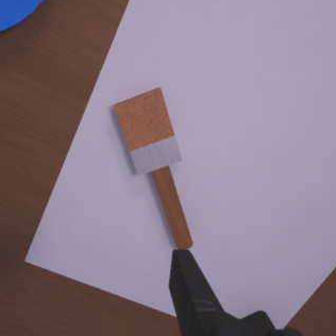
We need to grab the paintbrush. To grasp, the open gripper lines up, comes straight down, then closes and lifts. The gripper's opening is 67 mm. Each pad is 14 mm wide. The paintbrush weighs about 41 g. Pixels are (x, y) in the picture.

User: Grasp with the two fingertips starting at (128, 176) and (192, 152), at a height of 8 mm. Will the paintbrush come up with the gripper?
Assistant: Yes
